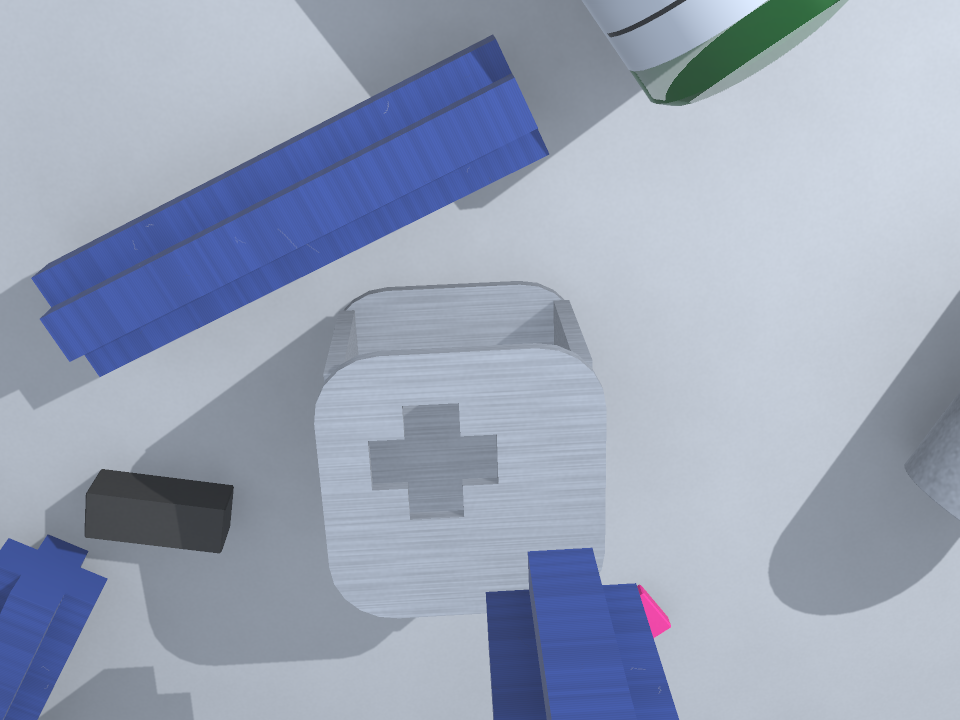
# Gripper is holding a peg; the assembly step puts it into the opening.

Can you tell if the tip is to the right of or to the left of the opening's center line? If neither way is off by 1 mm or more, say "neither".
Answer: right

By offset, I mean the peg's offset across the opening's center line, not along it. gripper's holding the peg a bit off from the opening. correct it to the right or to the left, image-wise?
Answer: to the left

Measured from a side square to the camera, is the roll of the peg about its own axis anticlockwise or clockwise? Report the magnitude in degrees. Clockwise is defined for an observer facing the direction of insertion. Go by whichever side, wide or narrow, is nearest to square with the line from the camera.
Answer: 8° clockwise

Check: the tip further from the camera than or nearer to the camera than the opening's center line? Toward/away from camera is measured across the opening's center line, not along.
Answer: further

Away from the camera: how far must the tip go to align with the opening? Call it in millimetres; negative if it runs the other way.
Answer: -8.6

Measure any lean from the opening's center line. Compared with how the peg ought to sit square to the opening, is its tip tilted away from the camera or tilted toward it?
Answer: Away from the camera

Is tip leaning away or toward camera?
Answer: away

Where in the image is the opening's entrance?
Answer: (433, 462)

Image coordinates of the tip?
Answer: (561, 614)

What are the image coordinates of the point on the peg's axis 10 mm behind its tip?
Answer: (569, 658)

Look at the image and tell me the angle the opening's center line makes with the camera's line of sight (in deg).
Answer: 27

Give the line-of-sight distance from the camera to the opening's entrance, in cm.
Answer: 17.5 cm

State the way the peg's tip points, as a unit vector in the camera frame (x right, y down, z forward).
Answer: [-0.03, -0.34, 0.94]

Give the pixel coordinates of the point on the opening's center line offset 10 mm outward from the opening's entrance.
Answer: (434, 492)

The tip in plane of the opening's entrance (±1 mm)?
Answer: no

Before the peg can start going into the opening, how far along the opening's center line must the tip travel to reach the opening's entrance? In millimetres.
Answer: 33.4 mm

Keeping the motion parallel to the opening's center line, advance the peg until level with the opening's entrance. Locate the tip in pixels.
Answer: (538, 497)
